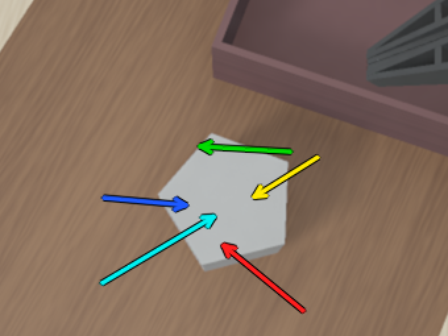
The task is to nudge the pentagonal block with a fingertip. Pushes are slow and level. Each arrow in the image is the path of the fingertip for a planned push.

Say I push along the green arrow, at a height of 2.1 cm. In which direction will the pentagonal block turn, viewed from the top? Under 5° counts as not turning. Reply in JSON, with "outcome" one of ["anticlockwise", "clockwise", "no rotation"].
{"outcome": "anticlockwise"}
